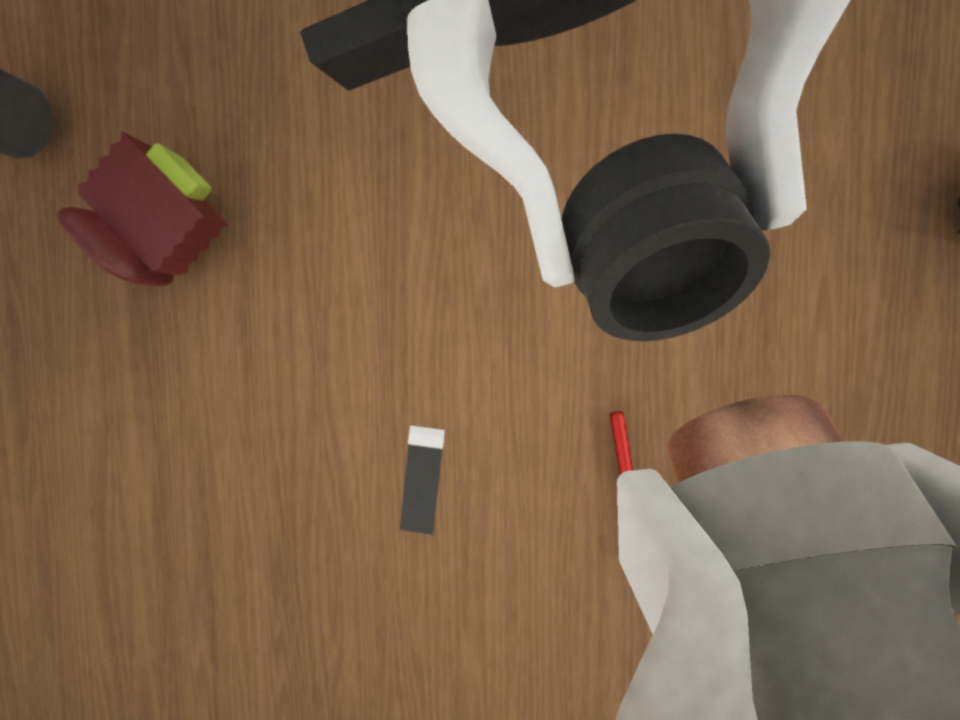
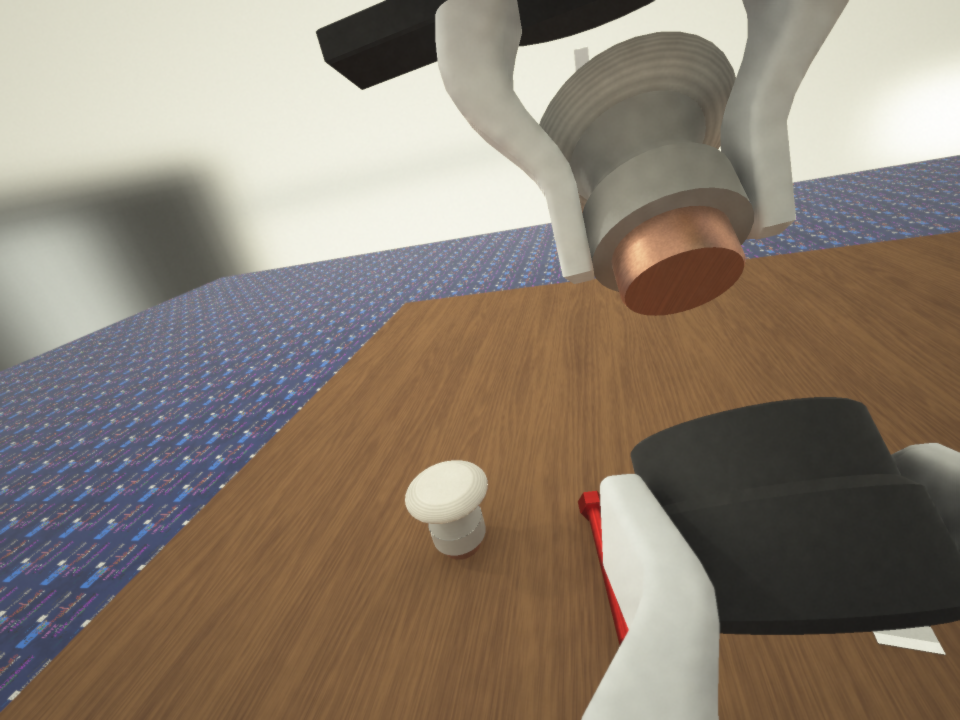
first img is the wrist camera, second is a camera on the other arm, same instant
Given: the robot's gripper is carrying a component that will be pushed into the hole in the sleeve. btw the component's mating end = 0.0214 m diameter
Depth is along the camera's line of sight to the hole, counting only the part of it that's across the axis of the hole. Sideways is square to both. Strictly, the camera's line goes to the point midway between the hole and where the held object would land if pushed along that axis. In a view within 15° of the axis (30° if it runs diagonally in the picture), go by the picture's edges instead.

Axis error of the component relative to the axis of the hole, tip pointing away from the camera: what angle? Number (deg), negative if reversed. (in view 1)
0
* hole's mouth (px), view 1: (676, 290)
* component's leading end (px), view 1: (739, 429)
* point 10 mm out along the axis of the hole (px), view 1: (695, 333)
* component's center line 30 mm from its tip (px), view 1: (852, 677)
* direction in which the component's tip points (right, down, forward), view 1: [-0.08, -0.82, 0.57]
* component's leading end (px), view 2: (682, 285)
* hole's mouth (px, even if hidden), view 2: (736, 435)
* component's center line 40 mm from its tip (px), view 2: (629, 138)
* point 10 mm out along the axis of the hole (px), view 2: (714, 376)
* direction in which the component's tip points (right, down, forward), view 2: [0.09, 0.89, -0.45]
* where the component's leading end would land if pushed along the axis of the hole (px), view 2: (736, 435)
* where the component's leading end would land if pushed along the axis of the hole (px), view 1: (676, 290)
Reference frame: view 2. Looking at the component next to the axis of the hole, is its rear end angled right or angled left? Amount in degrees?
0 degrees
